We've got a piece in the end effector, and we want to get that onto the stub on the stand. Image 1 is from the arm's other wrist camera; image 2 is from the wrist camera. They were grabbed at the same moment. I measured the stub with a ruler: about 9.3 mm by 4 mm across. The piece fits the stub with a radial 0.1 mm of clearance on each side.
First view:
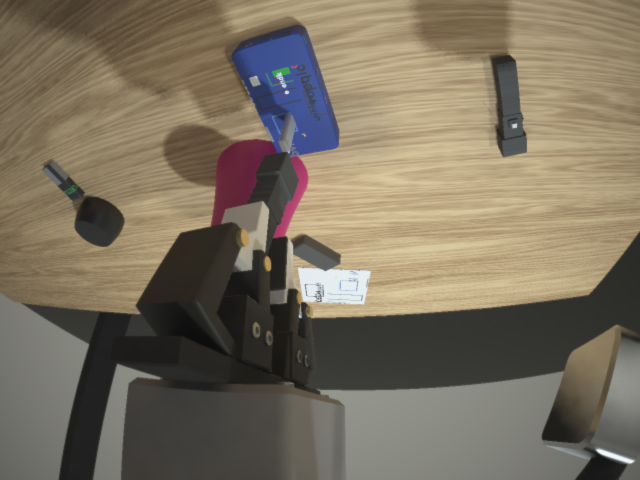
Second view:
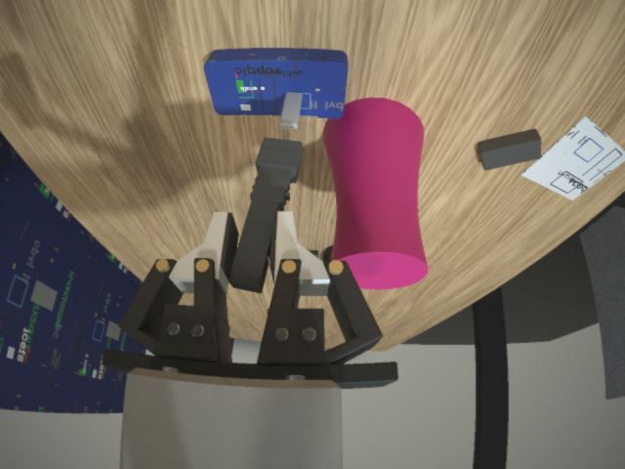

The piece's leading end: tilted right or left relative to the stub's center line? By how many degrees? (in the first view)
6.2 deg right

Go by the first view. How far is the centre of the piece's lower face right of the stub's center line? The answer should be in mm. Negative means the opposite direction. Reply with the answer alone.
+1.2

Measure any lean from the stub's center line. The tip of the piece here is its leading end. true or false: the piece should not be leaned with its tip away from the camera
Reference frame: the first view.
true

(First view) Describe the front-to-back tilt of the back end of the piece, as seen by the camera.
Leaning toward the camera

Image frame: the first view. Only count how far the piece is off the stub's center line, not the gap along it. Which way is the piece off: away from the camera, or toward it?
toward

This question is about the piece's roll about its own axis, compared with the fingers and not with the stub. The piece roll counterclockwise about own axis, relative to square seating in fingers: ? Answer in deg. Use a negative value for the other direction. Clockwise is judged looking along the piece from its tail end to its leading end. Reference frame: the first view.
+0.7
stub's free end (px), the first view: (283, 148)
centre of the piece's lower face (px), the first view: (281, 168)
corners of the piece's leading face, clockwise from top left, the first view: (263, 155), (287, 151), (299, 180), (276, 183)
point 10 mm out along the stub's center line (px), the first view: (280, 161)
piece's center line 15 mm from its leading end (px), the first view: (273, 188)
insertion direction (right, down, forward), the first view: [0.08, -0.82, 0.57]
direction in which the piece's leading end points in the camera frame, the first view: [0.18, -0.76, 0.62]
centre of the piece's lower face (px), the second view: (283, 147)
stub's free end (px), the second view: (288, 127)
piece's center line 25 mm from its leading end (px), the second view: (270, 193)
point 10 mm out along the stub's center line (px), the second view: (285, 141)
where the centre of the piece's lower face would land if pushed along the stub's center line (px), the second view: (287, 125)
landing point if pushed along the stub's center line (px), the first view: (286, 147)
